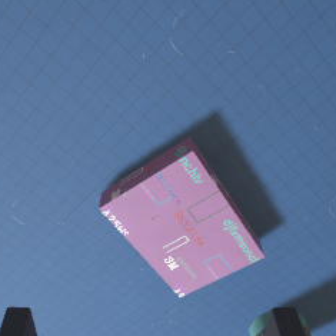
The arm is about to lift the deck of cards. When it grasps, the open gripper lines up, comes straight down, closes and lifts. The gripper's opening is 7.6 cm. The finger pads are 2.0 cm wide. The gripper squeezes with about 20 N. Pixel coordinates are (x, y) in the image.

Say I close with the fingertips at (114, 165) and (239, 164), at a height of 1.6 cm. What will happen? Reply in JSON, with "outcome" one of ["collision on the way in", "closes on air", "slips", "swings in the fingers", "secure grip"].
{"outcome": "slips"}
